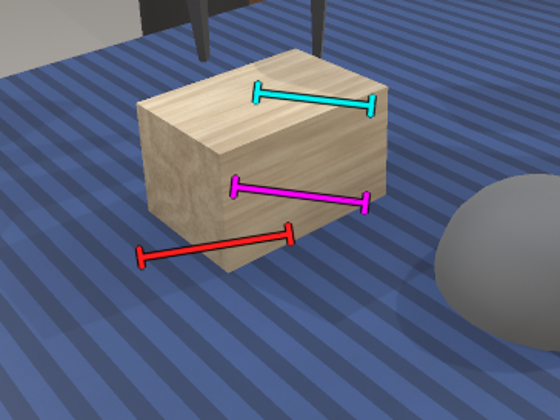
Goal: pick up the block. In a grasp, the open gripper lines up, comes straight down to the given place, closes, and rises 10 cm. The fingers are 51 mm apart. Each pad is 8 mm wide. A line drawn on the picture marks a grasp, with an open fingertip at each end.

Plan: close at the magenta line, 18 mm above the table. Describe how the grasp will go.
A finger hits the block on the way in.
